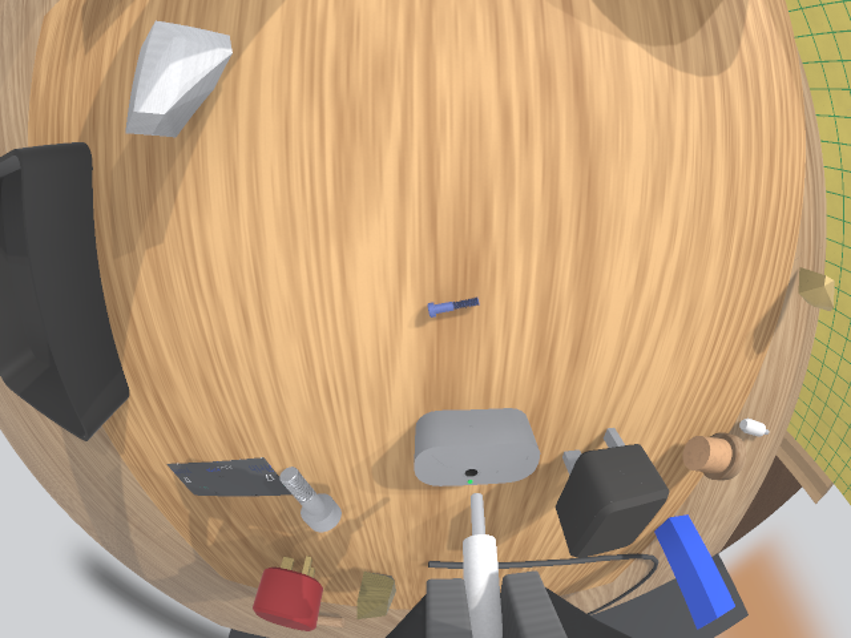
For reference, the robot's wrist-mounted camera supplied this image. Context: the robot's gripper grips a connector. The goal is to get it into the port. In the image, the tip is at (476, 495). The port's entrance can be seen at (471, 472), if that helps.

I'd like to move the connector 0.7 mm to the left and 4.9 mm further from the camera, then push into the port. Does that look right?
No. Swing the connector's rear end 3 degrees to the right, pivoting on its tip. Then make that move, and slide it straight in.
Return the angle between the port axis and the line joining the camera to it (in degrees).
51 degrees
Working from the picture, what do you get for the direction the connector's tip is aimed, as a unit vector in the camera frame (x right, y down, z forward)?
[0.06, -0.40, 0.91]
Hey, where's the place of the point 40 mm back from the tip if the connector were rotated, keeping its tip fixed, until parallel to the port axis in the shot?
(490, 608)
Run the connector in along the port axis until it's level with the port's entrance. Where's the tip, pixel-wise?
(472, 464)
